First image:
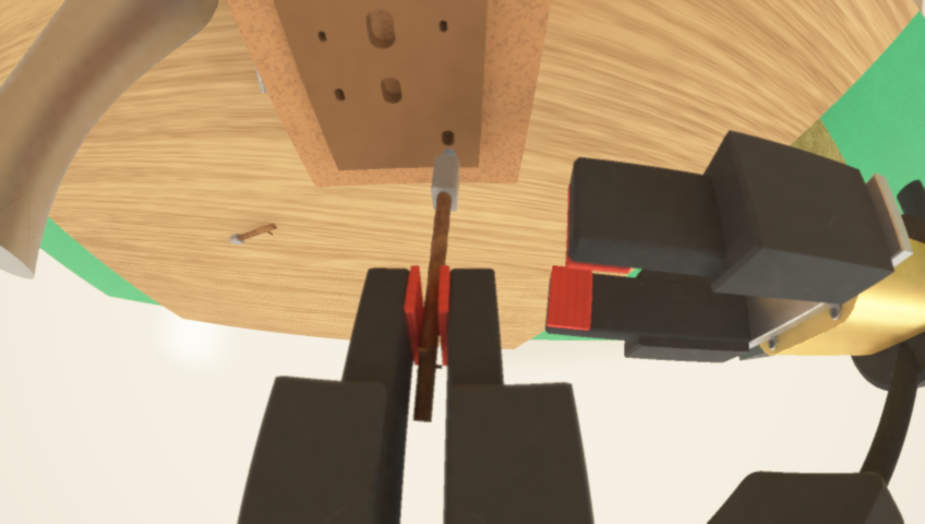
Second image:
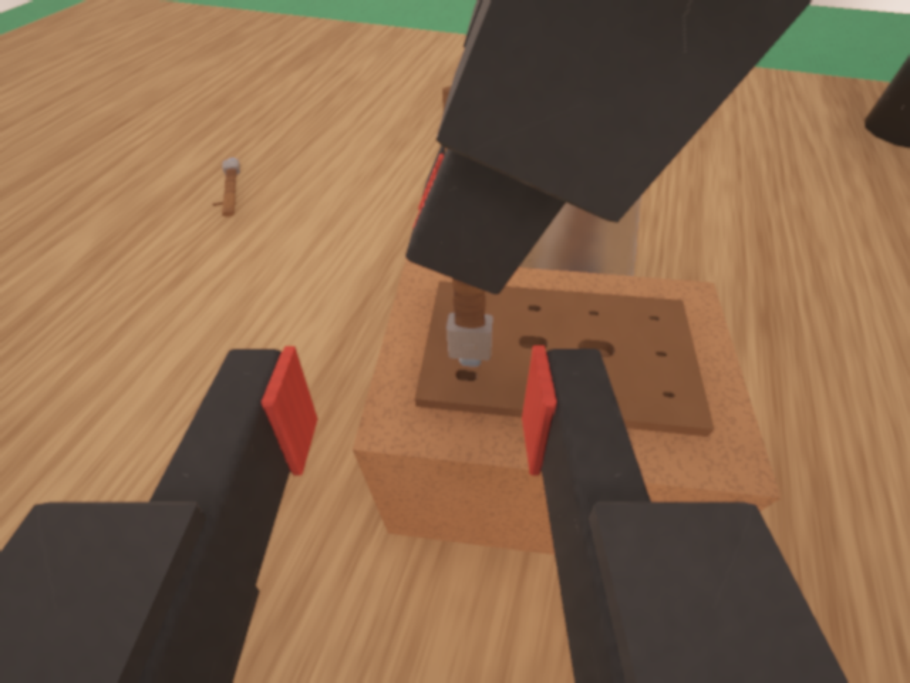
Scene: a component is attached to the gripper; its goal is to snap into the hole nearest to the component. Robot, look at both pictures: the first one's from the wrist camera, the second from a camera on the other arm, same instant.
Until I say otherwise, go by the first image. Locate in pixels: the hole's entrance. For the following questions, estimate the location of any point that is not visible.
x=448, y=138
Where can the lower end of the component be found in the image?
x=449, y=155
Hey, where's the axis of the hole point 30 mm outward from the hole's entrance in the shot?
x=445, y=217
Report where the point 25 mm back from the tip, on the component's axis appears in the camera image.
x=441, y=226
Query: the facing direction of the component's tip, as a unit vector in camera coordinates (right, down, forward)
[0.07, -0.92, 0.39]
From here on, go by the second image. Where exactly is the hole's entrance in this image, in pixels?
x=466, y=375
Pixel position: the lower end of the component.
x=470, y=361
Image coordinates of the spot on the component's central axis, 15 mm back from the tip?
x=469, y=326
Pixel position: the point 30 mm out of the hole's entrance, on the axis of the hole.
x=467, y=310
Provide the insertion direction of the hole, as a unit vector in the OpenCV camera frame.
[0.01, 0.62, 0.78]
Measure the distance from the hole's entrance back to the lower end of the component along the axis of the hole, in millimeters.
8.2 mm
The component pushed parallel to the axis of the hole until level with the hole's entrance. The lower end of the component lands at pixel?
x=470, y=377
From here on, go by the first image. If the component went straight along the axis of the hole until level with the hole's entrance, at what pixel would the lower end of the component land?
x=450, y=135
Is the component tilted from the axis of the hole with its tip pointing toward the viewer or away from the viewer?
Toward
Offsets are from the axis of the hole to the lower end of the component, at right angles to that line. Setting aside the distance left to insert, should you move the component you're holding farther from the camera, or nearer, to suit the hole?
Farther
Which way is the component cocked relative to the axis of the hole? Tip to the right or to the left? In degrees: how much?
Right, 4°
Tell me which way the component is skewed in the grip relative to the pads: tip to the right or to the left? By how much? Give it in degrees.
Right, 4°
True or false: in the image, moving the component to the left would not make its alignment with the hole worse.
True
